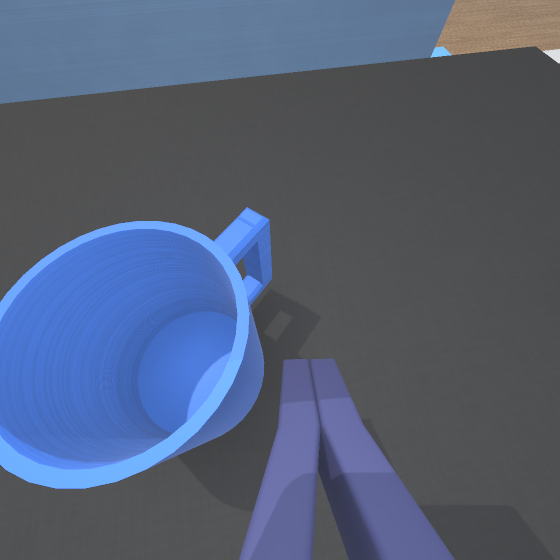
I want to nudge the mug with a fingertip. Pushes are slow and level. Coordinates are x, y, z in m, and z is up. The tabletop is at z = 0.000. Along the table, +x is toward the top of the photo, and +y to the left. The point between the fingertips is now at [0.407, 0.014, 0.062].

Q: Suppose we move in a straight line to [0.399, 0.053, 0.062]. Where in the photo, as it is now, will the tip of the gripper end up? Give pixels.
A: [196, 406]

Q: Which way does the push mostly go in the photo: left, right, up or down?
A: left

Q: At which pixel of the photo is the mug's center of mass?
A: [188, 345]

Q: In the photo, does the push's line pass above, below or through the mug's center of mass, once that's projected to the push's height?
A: Below it

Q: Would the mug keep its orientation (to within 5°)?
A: No
